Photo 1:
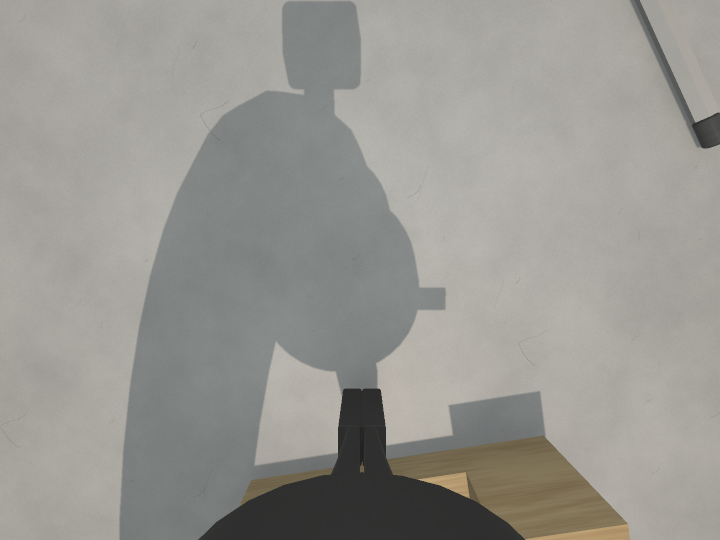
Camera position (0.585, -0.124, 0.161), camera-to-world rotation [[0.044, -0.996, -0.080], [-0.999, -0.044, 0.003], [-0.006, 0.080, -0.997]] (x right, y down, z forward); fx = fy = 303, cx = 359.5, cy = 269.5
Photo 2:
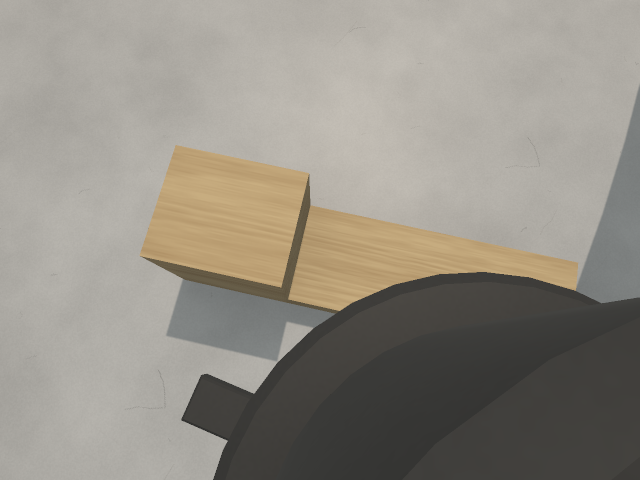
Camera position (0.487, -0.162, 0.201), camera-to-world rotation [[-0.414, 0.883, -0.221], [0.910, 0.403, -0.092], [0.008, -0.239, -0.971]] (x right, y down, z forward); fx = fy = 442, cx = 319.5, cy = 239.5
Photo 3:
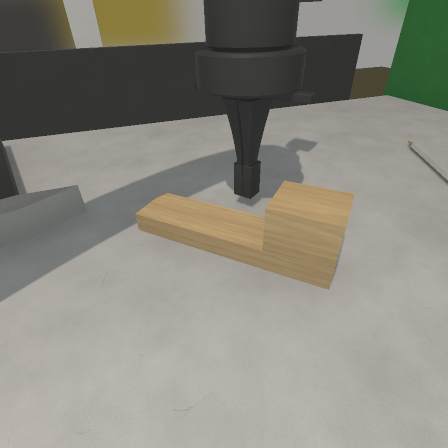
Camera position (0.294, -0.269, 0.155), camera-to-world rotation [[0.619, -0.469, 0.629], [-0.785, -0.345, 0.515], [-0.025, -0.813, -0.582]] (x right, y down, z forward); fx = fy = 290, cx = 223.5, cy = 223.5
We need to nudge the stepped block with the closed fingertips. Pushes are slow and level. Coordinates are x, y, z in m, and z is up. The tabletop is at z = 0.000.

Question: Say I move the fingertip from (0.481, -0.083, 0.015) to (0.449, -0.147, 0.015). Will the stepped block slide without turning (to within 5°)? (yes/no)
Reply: no
